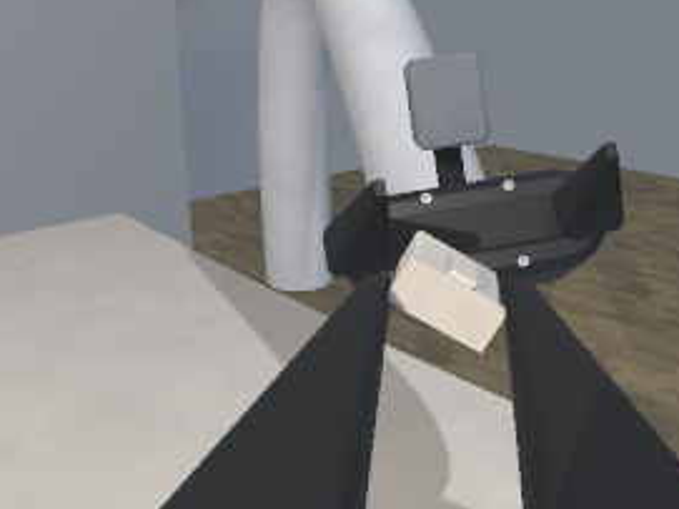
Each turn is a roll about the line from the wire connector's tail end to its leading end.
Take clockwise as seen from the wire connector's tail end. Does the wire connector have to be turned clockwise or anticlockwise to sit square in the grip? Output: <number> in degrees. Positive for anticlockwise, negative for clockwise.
29
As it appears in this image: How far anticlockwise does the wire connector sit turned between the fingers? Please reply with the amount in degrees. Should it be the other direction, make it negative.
-29
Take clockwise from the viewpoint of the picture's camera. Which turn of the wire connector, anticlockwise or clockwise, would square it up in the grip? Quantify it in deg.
Anticlockwise, 29 degrees
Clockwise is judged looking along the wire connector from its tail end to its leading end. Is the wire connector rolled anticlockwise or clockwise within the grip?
Clockwise
